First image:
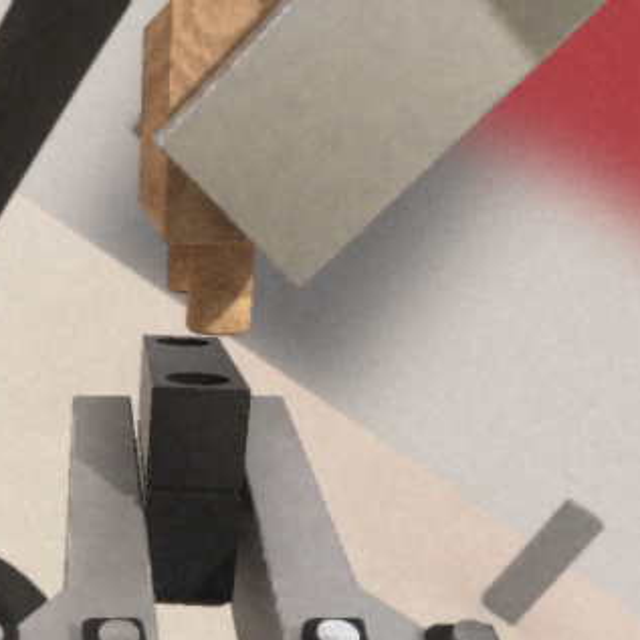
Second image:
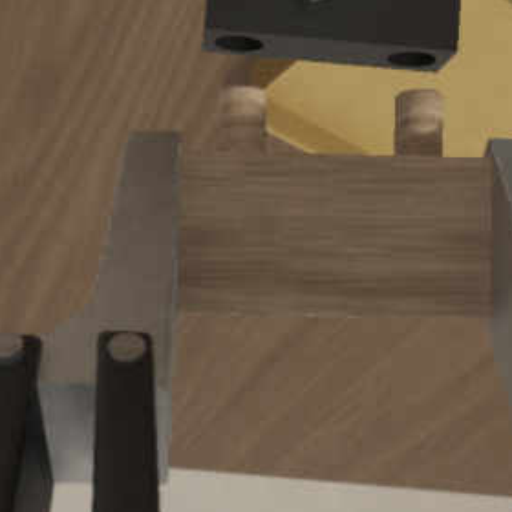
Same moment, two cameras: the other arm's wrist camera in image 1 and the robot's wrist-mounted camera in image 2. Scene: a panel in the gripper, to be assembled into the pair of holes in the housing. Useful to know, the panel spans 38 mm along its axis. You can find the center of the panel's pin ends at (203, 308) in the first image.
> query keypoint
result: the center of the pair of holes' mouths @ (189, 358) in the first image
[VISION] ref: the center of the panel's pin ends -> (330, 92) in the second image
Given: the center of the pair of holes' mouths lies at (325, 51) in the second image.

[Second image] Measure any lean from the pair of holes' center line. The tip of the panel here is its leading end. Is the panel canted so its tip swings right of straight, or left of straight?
Left
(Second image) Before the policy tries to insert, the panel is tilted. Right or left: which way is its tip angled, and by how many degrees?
Left, 3 degrees
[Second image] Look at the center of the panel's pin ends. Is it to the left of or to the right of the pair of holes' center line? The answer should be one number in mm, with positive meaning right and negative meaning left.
1.4
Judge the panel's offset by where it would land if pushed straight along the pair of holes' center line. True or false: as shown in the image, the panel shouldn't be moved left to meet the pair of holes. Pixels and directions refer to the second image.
False
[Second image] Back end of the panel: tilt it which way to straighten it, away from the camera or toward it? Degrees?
Toward the camera, 2°
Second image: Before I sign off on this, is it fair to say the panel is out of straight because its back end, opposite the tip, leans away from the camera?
Yes
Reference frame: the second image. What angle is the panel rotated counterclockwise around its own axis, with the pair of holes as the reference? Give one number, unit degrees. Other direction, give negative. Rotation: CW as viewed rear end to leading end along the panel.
2
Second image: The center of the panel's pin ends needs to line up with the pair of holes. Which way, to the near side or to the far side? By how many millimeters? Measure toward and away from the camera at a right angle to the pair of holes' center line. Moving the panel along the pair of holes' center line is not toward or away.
far side, 1.1 mm
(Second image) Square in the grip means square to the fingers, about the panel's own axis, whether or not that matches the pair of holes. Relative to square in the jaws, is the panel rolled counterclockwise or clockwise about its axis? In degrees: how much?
0°
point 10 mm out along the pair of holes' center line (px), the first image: (194, 288)
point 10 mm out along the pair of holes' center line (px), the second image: (321, 108)
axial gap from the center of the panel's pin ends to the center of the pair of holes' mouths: 7.4 mm
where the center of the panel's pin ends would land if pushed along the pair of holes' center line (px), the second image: (333, 49)
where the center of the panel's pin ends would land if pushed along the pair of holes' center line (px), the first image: (199, 360)
